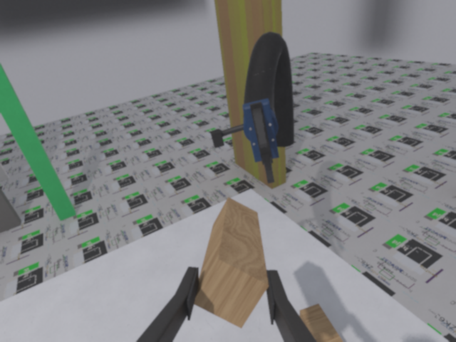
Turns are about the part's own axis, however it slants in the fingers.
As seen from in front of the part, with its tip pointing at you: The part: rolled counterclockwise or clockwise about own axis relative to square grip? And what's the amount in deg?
27° counterclockwise
